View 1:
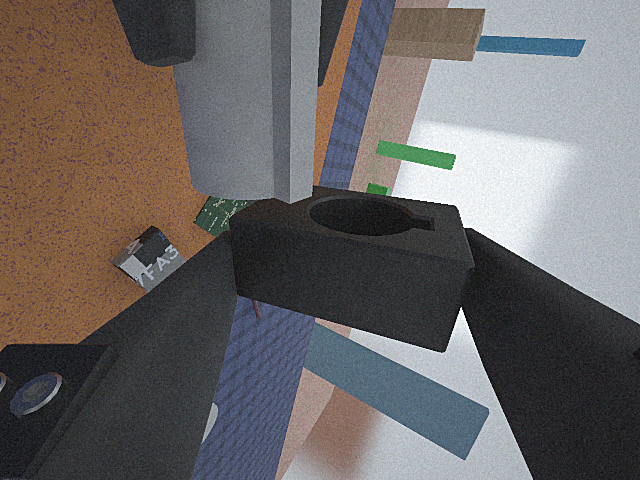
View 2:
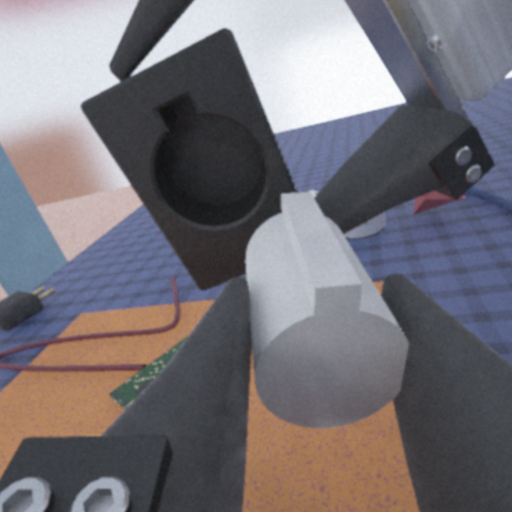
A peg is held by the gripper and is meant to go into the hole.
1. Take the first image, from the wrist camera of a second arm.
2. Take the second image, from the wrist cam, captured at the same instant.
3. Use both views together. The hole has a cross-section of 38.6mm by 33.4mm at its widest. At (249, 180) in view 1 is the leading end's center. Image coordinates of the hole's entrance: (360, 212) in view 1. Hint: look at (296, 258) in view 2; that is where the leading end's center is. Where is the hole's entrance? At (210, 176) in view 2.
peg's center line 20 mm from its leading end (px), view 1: (245, 107)
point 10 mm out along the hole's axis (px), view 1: (363, 182)
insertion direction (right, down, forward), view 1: [-0.04, 0.90, 0.44]
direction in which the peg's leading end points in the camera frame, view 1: [-0.05, 0.88, 0.48]
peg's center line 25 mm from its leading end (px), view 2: (310, 302)
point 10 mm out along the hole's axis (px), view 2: (208, 187)
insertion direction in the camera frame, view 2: [-0.07, -0.55, 0.83]
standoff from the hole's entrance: 9.7 mm
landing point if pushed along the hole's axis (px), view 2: (293, 244)
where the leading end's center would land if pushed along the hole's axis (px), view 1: (251, 210)

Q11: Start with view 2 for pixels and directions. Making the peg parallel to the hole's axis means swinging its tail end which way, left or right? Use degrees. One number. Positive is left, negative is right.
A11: 1

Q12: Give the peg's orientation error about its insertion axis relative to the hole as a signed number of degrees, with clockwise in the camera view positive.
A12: 21°

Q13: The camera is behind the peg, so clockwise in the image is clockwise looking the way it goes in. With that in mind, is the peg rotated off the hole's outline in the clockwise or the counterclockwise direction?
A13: It's rotated off in the clockwise direction.

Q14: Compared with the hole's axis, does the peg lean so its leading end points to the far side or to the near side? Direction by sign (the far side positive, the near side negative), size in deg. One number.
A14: 2

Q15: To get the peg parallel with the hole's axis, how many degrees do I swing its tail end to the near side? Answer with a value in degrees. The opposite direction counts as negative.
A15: -2

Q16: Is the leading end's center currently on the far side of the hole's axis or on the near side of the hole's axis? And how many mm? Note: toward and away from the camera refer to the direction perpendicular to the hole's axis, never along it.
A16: 25.1 mm to the far side

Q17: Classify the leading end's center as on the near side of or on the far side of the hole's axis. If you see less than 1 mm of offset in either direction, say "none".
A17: far side

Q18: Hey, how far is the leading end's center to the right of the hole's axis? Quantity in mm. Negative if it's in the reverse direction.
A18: 24.4
